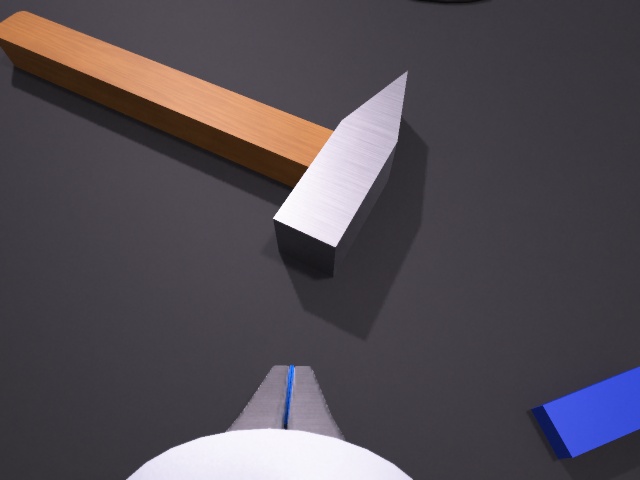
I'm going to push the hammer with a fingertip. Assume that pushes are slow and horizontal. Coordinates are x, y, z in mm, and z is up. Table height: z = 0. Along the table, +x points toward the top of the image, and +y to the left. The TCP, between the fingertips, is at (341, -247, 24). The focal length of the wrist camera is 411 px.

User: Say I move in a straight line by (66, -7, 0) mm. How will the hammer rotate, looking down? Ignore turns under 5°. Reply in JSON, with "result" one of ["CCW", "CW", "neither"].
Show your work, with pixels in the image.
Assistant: The push goes from (292, 372) to (312, 226).
In the image, it goes mostly up.
The center of mass is at (324, 166). Projected to the push's height, it's at (324, 155).
The push's line passes through the center of mass.
Pushing up, through the center of mass, slides it with almost no turn.
Answer: {"result": "neither"}

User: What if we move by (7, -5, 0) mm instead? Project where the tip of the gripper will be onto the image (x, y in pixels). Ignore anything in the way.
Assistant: (306, 354)

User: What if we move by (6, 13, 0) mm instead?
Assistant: (258, 357)

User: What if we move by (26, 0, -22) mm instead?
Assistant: (296, 325)

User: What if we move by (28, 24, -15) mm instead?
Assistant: (243, 315)

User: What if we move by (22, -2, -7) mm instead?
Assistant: (300, 322)

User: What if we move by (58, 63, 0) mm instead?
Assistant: (158, 241)

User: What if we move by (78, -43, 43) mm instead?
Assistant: (402, 143)
